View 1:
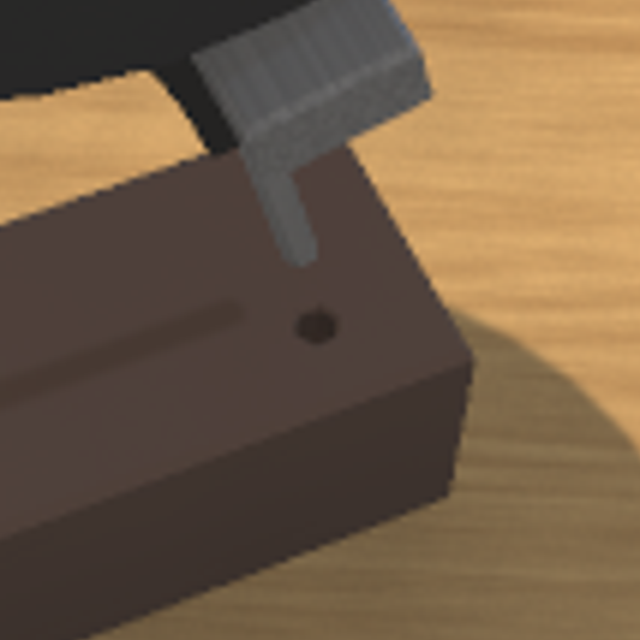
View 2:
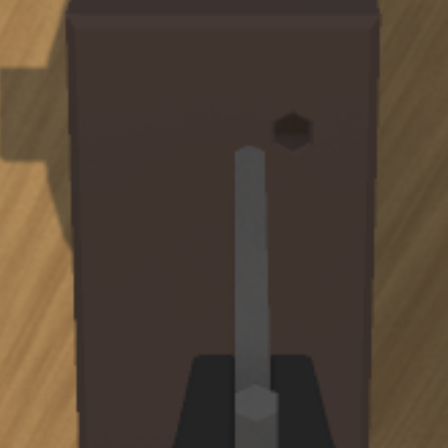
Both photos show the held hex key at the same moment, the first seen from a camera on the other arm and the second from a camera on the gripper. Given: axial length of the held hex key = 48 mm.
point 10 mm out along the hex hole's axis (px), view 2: [295, 177]
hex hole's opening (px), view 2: [292, 134]
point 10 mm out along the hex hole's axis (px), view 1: [322, 264]

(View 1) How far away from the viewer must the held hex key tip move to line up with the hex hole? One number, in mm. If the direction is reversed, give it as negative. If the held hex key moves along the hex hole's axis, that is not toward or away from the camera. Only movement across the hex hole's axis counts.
-3.8

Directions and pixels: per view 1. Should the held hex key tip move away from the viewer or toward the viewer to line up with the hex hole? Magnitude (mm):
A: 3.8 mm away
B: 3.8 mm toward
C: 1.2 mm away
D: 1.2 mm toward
B
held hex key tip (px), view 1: [300, 253]
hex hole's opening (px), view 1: [316, 325]
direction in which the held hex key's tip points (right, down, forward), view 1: [0.18, 0.42, 0.89]

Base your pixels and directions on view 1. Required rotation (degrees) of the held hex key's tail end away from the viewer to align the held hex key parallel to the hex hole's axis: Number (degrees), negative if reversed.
8

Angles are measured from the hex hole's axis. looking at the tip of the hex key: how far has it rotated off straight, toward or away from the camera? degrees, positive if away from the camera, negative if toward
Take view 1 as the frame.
+8°
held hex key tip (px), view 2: [249, 157]
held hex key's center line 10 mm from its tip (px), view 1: [280, 201]
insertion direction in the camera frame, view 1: [-0.05, 0.52, 0.85]
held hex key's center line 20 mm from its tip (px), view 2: [251, 305]
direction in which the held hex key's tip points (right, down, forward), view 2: [0.00, -0.52, 0.86]
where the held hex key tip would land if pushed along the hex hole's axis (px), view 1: [297, 288]
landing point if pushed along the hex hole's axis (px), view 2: [249, 132]

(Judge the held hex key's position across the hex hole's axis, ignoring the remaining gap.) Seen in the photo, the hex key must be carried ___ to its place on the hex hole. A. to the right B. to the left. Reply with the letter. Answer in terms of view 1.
A

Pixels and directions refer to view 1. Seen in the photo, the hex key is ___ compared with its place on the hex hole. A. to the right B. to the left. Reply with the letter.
B

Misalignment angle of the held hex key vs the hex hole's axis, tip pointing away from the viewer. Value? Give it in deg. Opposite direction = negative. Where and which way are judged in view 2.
-14

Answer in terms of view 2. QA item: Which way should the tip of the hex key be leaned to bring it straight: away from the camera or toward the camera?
The tip should be leaned 14° away from the camera.
